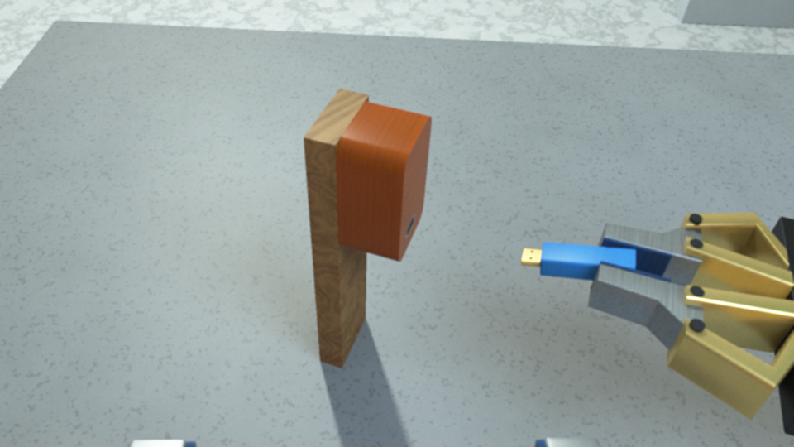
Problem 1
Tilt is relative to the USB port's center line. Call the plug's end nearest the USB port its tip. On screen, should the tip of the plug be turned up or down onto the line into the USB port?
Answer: up

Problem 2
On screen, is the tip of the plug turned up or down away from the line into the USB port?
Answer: down

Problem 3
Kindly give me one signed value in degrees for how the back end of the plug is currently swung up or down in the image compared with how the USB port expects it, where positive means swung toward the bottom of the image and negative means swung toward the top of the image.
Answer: -10°

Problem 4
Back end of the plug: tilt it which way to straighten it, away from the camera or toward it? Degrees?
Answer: Away from the camera, 6°

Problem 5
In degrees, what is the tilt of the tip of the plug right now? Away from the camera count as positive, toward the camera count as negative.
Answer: +6°

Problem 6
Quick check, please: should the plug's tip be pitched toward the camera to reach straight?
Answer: Yes
